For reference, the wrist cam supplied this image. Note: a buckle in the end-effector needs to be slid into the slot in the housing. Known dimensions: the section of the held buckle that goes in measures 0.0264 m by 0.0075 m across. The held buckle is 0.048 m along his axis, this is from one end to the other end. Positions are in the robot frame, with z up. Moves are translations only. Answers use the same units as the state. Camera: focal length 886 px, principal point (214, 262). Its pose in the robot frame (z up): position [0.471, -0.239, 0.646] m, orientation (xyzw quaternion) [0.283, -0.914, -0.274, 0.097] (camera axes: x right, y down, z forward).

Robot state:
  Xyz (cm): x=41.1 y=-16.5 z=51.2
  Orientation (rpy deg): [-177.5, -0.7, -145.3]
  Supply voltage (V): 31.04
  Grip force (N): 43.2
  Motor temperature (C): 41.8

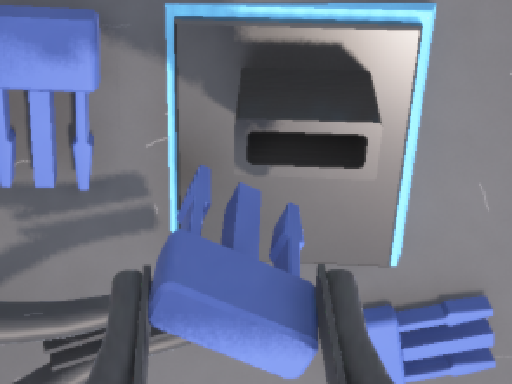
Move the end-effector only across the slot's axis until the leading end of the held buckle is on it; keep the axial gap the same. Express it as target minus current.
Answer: x=-0.9 y=-1.1 z=0.1
